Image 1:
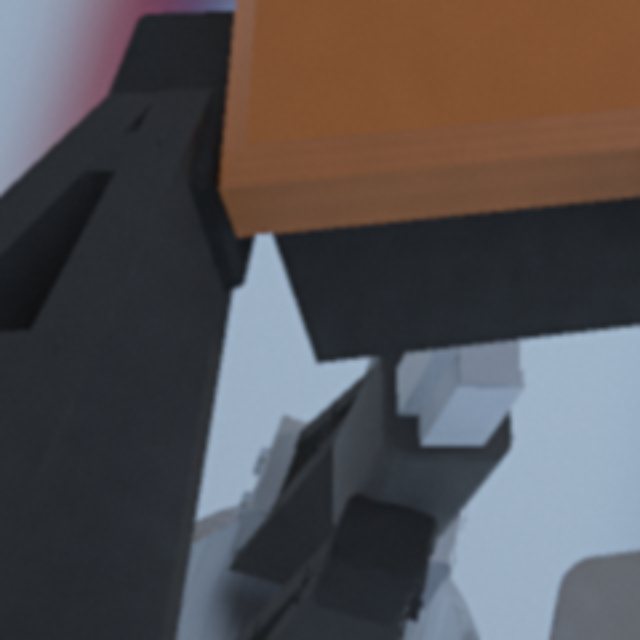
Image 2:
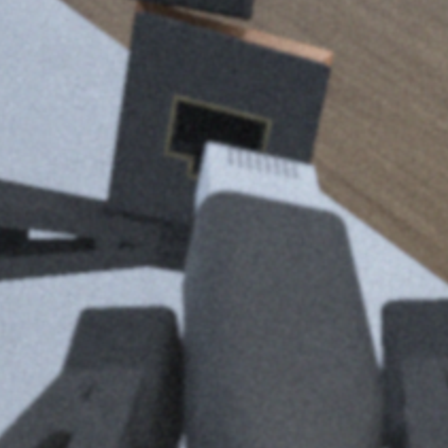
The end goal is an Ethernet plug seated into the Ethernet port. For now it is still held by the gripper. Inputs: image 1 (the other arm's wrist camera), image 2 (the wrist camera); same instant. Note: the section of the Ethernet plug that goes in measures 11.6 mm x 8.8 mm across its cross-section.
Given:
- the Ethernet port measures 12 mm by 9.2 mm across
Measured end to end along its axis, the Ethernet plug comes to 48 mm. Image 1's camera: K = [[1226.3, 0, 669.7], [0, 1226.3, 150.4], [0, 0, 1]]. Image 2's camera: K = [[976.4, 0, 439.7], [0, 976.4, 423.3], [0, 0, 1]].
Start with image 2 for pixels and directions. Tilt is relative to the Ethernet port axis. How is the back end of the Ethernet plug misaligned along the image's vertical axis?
Tilted down
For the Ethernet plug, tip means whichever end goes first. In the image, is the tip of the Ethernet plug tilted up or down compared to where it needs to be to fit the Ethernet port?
up
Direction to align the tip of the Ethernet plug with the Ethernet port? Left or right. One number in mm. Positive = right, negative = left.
-4
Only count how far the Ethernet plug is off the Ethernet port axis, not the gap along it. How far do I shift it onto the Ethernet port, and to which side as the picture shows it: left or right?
4 mm to the left
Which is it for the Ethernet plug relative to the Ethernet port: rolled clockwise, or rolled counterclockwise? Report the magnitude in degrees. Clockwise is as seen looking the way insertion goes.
clockwise, 1°
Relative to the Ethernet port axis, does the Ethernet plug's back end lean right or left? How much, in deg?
right, 1°
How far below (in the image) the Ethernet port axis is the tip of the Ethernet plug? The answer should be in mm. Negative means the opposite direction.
2
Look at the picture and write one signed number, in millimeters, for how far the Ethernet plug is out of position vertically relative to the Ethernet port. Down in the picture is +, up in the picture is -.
+2 mm
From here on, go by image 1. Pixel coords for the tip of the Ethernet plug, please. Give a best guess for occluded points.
(488, 331)
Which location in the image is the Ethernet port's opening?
(479, 207)
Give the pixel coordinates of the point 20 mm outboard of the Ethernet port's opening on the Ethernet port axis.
(495, 339)
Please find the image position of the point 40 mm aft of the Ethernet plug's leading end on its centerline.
(395, 477)
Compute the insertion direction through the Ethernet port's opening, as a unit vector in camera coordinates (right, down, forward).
[0.04, -0.64, -0.76]
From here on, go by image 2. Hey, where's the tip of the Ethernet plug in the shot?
(254, 180)
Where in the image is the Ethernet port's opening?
(218, 136)
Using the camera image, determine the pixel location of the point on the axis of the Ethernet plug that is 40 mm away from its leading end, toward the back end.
(284, 428)
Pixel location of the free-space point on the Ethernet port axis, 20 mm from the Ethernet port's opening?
(215, 157)
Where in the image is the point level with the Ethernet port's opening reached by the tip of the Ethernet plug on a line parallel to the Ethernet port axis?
(251, 150)
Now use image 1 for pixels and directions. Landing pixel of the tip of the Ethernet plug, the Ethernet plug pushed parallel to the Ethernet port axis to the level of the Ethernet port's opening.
(466, 164)
